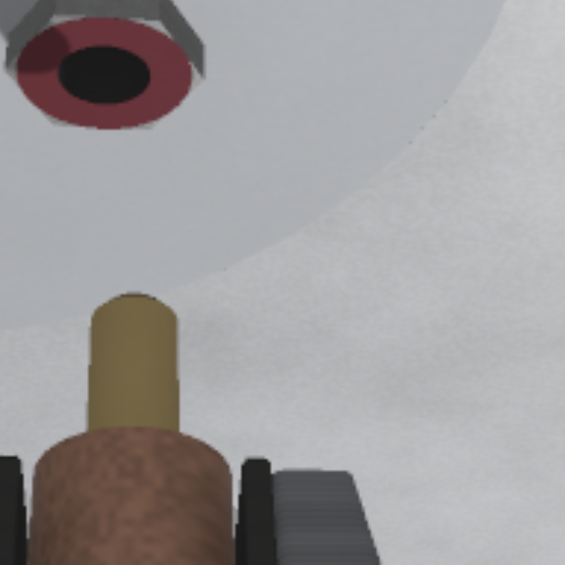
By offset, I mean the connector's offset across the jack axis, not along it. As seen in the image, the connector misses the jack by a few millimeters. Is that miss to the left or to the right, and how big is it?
To the right, 2.6 mm
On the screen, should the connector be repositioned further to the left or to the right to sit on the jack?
It should be repositioned further to the left.
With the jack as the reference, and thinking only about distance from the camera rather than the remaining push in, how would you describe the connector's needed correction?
Closer to the camera
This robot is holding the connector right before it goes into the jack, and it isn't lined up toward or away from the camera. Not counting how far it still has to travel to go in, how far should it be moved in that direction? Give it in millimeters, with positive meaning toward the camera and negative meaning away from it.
+7.9 mm
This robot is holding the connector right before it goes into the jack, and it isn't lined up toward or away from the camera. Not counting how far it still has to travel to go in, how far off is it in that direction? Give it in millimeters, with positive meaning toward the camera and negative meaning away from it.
-7.9 mm
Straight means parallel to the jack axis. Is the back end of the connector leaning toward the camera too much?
Yes
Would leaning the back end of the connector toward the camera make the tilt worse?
Yes
